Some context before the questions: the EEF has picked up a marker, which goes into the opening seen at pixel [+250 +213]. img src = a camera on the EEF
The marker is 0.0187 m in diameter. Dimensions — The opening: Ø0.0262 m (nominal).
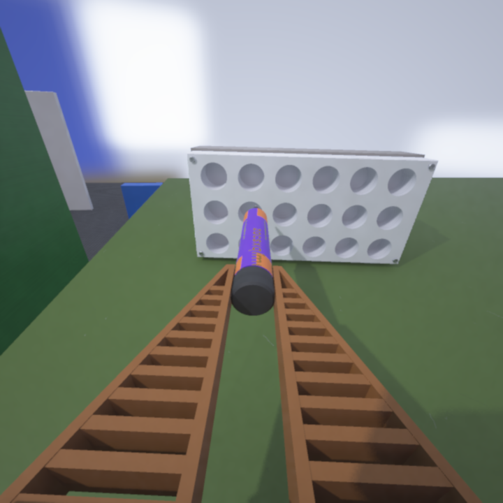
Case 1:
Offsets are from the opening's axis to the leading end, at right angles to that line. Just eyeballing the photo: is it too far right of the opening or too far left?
It's too far right.
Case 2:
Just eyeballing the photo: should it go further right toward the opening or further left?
It should go further left.
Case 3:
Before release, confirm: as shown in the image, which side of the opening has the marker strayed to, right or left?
Right
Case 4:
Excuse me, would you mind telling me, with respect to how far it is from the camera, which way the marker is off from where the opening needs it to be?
Too near the camera
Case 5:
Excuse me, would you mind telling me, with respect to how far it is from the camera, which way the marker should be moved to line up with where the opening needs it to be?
Farther from the camera
